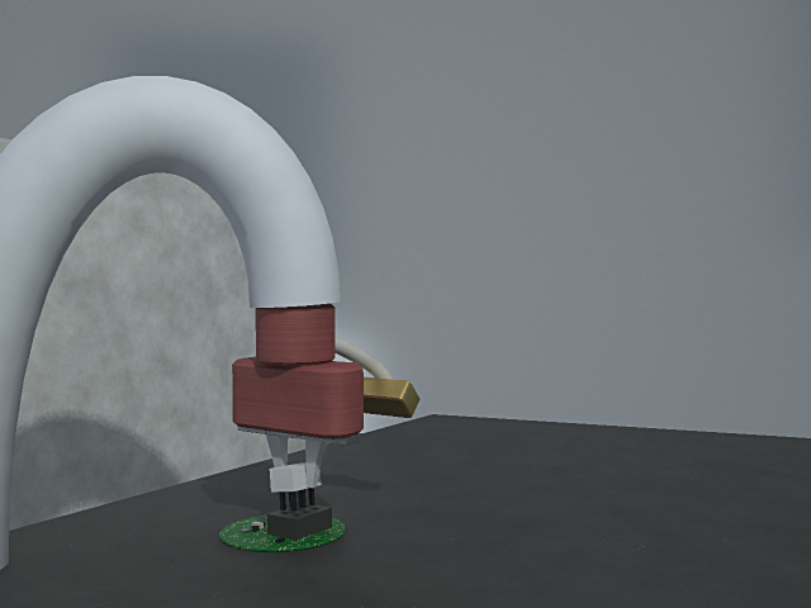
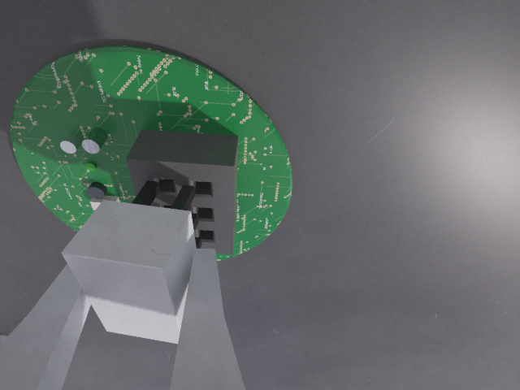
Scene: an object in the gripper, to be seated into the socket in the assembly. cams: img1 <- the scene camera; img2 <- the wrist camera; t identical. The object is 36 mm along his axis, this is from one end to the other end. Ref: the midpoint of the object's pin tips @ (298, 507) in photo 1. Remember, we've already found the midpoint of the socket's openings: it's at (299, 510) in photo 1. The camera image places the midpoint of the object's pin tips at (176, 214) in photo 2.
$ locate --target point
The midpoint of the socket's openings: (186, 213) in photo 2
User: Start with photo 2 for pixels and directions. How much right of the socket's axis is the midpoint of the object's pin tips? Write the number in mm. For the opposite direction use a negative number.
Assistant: -3.3

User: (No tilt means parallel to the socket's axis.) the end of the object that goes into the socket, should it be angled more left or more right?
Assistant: left

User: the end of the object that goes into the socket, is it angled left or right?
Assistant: right

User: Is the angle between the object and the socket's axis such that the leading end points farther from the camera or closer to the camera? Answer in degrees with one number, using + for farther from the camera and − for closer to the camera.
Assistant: 0.6

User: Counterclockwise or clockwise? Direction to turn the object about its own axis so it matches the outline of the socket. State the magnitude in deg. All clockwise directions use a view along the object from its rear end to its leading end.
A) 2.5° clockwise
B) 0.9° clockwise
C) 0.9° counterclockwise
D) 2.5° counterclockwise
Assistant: A

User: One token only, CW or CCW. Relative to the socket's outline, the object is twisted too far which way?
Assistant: CCW
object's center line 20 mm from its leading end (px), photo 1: (296, 483)
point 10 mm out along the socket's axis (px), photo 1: (299, 498)
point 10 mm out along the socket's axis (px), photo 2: (181, 235)
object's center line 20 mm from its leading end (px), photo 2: (153, 259)
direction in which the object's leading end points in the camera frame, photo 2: [0.16, -0.65, 0.74]
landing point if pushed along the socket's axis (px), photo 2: (177, 210)
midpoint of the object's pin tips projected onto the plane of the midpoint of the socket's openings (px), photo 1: (298, 509)

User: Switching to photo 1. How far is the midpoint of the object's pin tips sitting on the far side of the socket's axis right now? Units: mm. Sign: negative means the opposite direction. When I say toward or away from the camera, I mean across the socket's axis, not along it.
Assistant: 2.9

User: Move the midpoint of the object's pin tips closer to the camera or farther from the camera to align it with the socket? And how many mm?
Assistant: 2.9 mm closer

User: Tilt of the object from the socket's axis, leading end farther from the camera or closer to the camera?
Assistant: closer

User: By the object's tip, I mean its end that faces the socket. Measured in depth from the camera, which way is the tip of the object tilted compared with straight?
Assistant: Toward the camera
